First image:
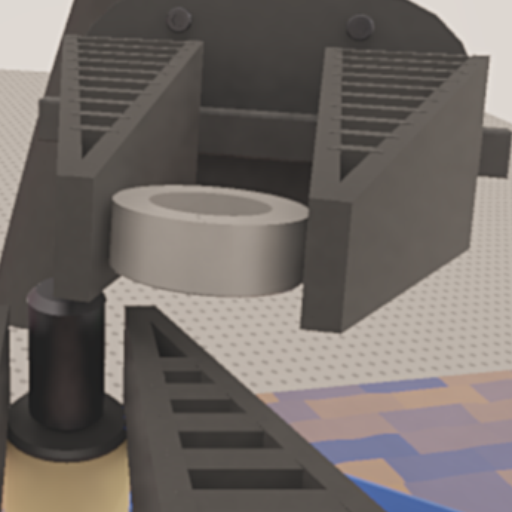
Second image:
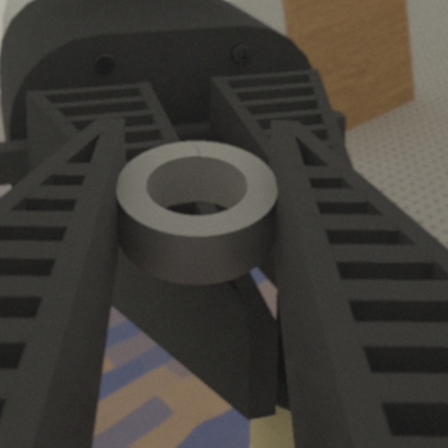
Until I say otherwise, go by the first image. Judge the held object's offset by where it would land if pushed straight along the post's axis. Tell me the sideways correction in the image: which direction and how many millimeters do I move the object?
Left, 16.6 mm

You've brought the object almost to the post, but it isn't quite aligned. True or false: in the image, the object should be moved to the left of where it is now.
True

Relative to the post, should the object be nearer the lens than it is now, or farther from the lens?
Farther

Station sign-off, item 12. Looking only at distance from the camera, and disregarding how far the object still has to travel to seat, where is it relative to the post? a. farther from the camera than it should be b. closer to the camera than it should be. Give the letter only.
b

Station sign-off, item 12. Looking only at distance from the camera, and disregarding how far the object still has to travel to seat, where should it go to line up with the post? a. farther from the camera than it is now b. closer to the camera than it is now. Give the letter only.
a

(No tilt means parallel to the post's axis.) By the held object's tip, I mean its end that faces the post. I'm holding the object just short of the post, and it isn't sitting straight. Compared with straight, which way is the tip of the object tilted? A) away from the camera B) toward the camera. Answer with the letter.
B

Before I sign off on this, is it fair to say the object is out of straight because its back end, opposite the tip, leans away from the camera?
Yes

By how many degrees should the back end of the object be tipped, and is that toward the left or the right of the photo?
2°, toward the left.

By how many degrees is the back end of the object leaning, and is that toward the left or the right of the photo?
2°, toward the right.
